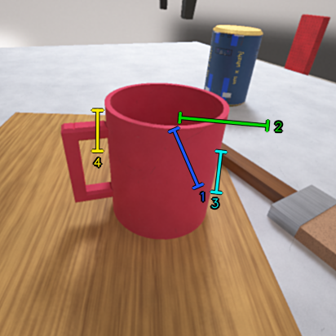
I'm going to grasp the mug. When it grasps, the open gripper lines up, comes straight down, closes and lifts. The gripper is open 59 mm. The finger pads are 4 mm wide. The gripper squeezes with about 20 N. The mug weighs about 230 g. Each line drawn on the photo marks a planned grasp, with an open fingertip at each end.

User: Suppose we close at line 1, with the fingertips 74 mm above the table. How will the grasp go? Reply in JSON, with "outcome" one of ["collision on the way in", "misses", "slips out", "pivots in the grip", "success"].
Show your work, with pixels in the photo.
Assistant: Open fingertips: (173, 129) and (198, 186)
Way in: clear.
The fingers overlap it by 16 mm from their tips.
Width at the pads: 3 mm
Once gripped, the pads press on it head-on.
Weight: about 230 g
Center of mass: (155, 166), 39 mm horizontally from the middle of where it's gripped
The pads can hold that.
Answer: {"outcome": "success"}
